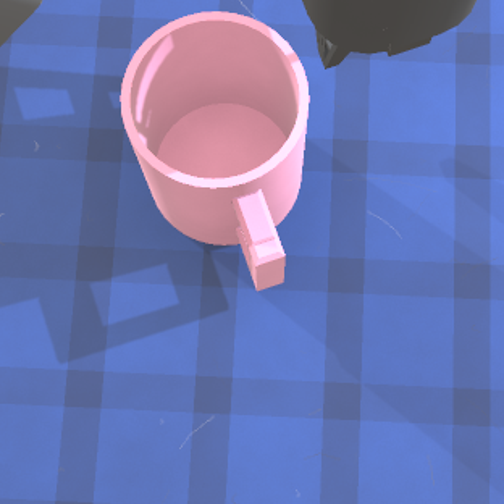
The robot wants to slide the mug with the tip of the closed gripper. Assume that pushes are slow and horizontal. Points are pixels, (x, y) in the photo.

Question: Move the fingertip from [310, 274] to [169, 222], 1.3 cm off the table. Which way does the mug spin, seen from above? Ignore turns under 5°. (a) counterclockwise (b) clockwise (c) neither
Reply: b

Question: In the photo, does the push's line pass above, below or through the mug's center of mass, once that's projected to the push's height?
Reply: Below it
